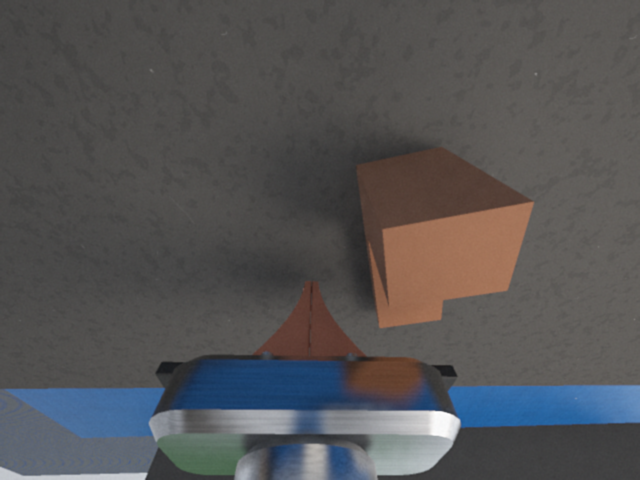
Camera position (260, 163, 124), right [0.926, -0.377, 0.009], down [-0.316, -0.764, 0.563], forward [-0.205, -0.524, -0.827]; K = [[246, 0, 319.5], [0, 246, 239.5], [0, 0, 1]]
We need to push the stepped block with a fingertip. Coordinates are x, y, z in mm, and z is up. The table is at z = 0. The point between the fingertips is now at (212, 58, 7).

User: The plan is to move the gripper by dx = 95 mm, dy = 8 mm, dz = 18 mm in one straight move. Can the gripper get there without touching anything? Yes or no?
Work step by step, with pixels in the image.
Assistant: Path of the gripper's tip: (311, 283) to (478, 245)
Height above the table: 7 mm to 24 mm
After 37 mm, a finger hits the stepped block at (373, 270).
Answer: No

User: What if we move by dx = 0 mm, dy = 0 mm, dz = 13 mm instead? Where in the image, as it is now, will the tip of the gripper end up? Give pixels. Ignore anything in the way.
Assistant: (311, 297)

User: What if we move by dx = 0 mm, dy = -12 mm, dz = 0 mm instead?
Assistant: (318, 295)
